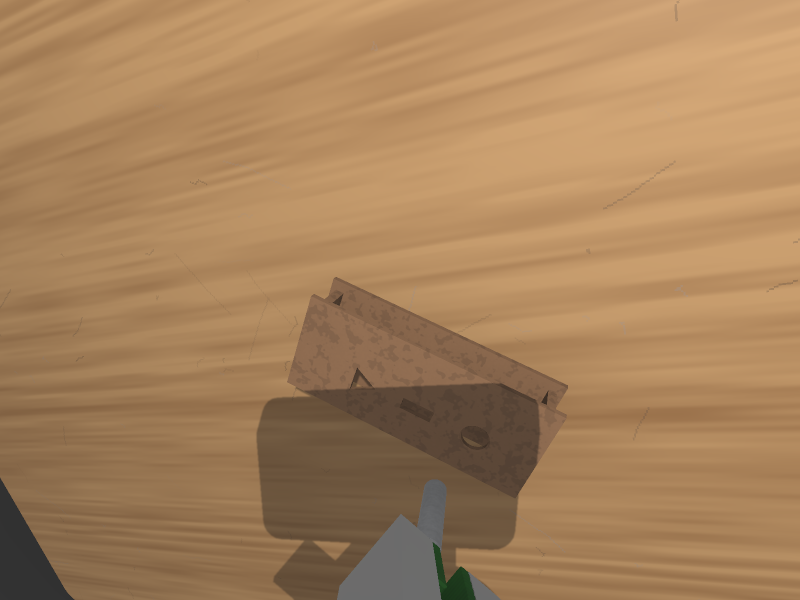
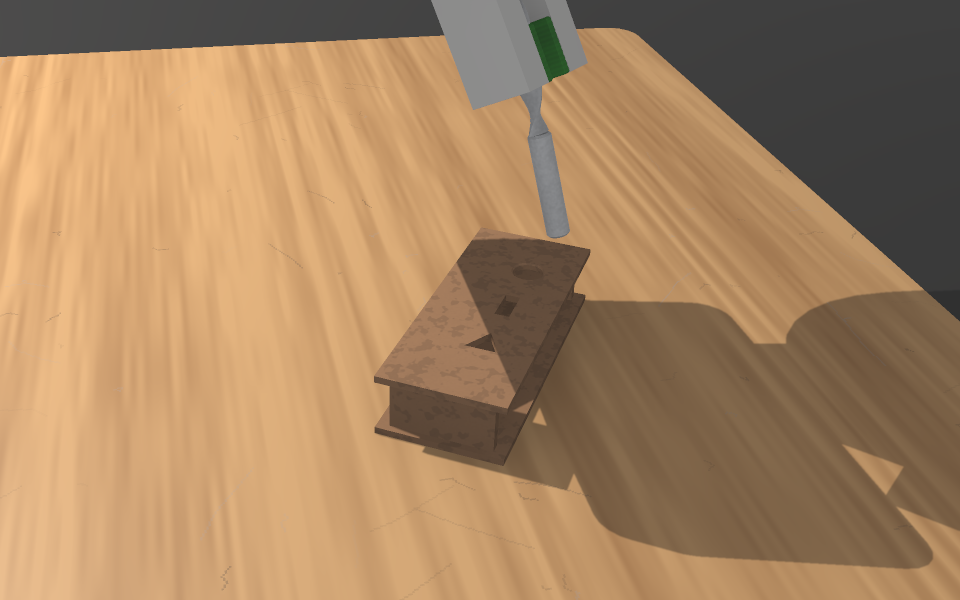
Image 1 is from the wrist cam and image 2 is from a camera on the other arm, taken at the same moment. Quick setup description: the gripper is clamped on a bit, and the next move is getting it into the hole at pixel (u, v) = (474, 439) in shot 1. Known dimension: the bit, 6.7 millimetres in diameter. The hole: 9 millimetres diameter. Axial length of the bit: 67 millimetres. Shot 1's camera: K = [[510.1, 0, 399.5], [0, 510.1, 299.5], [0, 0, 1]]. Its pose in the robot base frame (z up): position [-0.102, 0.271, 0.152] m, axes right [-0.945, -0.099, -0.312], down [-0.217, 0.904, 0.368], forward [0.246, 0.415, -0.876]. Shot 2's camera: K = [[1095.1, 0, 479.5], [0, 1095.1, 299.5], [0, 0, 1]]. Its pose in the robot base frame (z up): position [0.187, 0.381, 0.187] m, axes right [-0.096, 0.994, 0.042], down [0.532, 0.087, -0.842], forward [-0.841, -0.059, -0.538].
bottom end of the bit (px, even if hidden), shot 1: [435, 488]
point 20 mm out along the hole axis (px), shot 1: [461, 481]
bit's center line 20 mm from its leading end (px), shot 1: [430, 527]
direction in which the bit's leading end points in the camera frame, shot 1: [0.14, -0.14, 0.98]
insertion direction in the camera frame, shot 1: [0.31, -0.37, 0.88]
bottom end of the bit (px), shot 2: [558, 234]
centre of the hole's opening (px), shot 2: [528, 271]
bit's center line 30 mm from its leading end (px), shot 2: [538, 133]
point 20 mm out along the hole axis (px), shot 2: [532, 212]
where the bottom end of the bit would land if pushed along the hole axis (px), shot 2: [554, 286]
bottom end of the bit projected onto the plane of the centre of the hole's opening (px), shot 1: [448, 452]

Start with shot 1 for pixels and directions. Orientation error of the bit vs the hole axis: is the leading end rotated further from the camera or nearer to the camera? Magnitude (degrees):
further, 16°

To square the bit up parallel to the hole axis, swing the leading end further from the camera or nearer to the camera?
nearer

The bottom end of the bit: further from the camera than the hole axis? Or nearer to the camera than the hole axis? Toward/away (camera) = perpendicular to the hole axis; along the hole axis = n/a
further

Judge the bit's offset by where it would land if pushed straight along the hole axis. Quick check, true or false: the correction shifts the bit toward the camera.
True

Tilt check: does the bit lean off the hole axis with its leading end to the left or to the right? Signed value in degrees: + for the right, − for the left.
-7

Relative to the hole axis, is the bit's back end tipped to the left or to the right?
right

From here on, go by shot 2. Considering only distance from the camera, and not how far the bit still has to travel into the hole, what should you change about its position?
Move it farther from the camera
